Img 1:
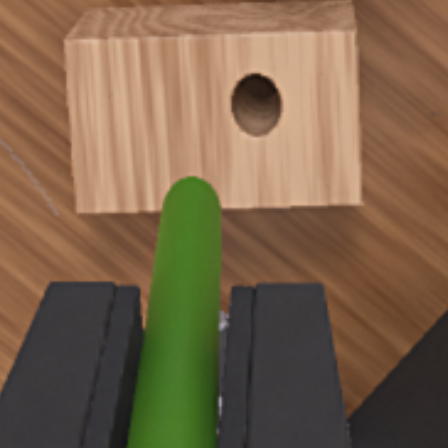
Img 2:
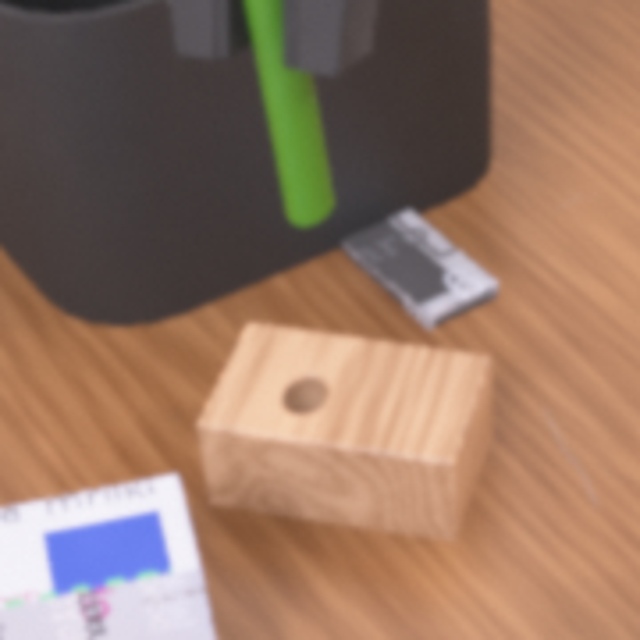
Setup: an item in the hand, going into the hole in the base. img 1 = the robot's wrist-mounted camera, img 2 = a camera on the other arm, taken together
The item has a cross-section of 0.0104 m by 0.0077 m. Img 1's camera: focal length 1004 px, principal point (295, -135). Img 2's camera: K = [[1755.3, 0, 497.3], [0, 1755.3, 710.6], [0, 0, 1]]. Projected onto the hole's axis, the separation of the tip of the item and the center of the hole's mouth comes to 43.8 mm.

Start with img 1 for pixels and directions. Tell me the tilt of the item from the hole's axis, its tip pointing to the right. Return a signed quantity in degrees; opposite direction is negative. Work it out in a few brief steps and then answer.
Tip at (191, 212)
30 mm back along its center line: (180, 354)
If it were straight, that would be at (158, 355)
The difference has a component of 21.8 px to the right
At about 10.18 px/mm, that's 21.8 / 10.18 = 2.1 mm
Its tail end leans asin(2.1 / 30) = 4° that way, so its tip points to the left
So: -4
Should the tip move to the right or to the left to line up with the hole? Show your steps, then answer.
Tip at (191, 212), hole at (256, 106)
Gap along the axis ≈ 43.8 mm
Pushed straight in, it lands at (220, 92)
Its miss has a component of 38.0 px to the left
Scale that way ≈ 5.84 px/mm
Offset = 38.0 / 5.84 = 6.5 mm
So: Right
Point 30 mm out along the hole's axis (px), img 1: (246, 183)
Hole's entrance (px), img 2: (305, 394)
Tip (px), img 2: (311, 211)
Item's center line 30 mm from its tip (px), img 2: (281, 48)
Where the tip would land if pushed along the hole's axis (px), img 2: (331, 407)
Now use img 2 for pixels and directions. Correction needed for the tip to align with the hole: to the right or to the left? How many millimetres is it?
Left, 4.7 mm
